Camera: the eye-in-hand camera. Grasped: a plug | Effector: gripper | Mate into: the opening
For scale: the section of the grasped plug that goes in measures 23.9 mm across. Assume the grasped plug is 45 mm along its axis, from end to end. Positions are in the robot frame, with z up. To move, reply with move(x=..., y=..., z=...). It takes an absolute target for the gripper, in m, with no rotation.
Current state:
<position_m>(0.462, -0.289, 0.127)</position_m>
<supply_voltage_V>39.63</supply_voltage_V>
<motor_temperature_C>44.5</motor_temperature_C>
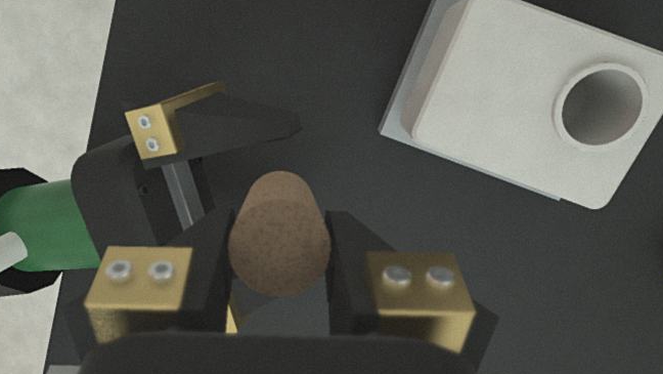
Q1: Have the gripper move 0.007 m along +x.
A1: move(x=0.469, y=-0.289, z=0.127)

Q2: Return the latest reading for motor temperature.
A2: 44.5 C
